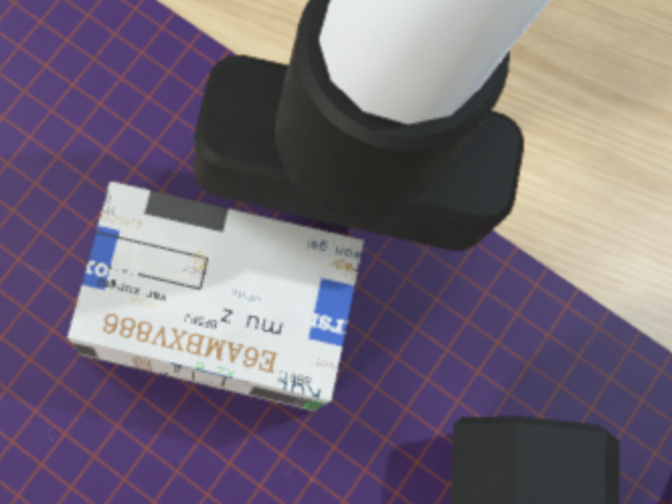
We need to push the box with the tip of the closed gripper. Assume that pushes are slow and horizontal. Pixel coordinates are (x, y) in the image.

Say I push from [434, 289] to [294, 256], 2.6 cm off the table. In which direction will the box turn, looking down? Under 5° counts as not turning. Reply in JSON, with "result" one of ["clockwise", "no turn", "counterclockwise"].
{"result": "counterclockwise"}
